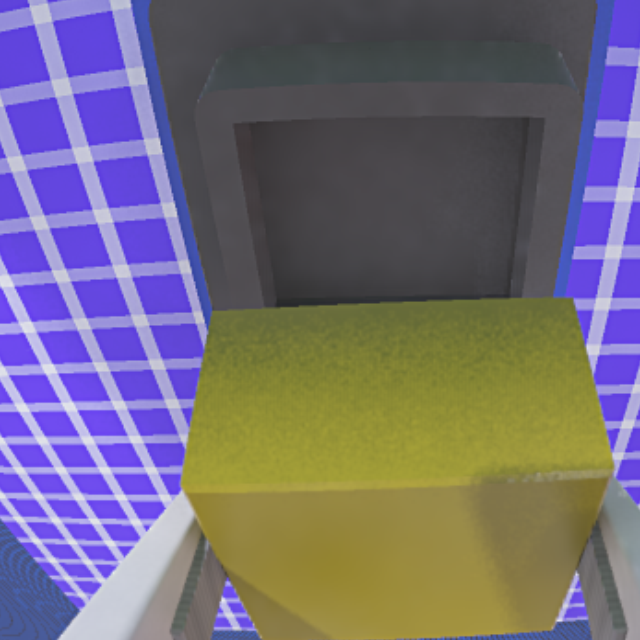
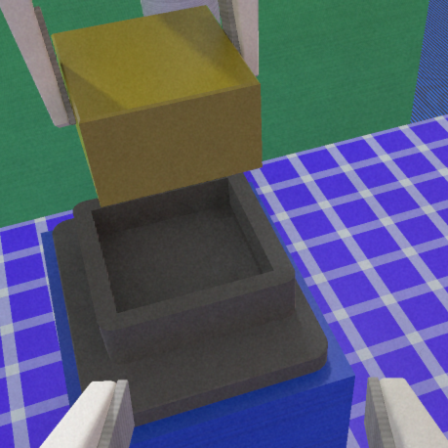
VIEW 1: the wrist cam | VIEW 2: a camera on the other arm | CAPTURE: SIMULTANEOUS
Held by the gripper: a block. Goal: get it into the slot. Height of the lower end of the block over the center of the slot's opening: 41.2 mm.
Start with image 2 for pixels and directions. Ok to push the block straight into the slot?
Yes. It's lined up and straight, so push it straight in.
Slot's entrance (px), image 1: (391, 239)
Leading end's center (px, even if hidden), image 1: (397, 411)
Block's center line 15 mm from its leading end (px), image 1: (400, 494)
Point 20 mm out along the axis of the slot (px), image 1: (392, 311)
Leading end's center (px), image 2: (163, 141)
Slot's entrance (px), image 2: (177, 239)
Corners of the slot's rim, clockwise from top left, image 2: (90, 210), (227, 177), (274, 270), (117, 313)
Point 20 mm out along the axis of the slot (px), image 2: (169, 194)
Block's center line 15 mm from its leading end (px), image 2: (156, 98)
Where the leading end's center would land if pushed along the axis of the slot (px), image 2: (180, 240)
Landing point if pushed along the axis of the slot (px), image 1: (394, 243)
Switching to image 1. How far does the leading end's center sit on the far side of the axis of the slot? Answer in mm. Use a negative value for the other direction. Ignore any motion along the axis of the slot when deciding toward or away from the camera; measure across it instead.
1
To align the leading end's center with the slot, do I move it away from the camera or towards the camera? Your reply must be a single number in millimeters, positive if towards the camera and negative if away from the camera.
1
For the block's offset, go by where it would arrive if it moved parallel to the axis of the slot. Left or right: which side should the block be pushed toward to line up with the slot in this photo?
left
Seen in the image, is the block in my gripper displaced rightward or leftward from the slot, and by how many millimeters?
Rightward, 1 mm
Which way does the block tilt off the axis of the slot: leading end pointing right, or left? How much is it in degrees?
0.6 degrees left
